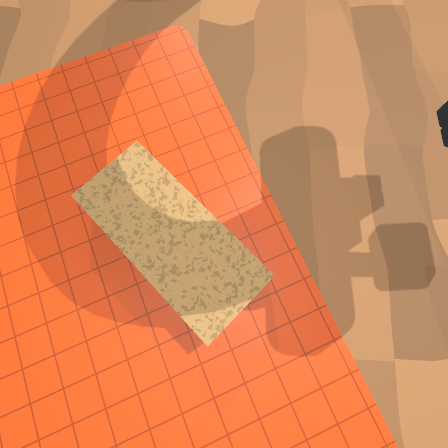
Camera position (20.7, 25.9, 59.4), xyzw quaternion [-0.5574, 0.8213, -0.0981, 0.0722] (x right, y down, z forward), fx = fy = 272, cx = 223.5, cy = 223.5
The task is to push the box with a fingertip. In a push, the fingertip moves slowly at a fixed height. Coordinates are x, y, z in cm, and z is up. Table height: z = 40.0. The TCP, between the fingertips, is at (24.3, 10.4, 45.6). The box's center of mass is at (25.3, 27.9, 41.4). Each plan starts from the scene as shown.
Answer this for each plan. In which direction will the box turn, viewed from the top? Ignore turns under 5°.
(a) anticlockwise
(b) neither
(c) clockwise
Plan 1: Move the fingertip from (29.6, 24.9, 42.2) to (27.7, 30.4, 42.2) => a
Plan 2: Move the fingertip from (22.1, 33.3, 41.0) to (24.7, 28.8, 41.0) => b
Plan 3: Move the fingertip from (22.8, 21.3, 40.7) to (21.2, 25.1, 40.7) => c
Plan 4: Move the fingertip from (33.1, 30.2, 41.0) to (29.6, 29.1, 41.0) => b
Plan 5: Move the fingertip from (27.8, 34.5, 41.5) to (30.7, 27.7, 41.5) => c
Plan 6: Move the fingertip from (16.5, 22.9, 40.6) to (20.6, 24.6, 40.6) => b
